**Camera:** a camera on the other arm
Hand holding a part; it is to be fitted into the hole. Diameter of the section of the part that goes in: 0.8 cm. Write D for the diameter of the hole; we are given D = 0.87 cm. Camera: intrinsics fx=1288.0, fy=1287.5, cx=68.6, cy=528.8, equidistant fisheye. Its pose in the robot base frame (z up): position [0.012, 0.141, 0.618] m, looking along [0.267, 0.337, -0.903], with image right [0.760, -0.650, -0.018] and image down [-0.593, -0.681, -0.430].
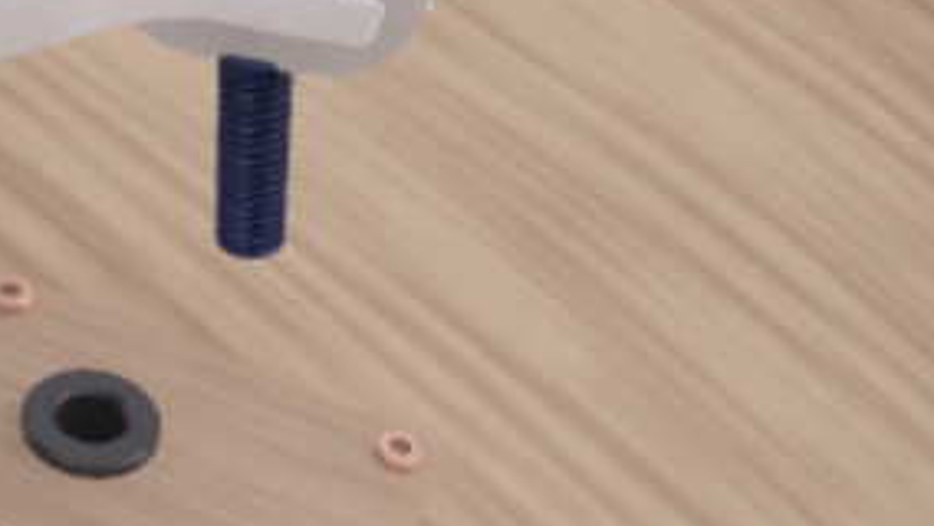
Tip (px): (249, 241)
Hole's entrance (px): (92, 414)
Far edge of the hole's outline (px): (98, 391)
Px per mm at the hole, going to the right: 8.3
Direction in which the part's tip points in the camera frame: [0.05, 0.69, 0.72]
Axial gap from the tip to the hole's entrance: 25.6 mm
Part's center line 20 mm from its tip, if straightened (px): (287, 87)
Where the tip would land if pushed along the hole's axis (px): (208, 404)
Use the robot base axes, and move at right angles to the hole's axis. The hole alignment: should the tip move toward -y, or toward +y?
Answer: +y
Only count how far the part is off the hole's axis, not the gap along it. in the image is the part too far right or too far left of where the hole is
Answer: too far right
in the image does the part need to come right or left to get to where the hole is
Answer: left
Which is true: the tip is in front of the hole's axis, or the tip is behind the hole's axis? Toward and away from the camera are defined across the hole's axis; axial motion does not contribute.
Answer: Behind
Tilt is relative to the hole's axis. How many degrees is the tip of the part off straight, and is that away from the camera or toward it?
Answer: 2°, toward the camera
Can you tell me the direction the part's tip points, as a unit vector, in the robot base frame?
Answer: [-0.18, -0.26, -0.95]
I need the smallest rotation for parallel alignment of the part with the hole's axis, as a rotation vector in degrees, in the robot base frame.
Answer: [8, 4, -3]
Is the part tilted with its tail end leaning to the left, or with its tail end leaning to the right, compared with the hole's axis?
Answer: Left
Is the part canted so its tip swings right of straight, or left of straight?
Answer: Right
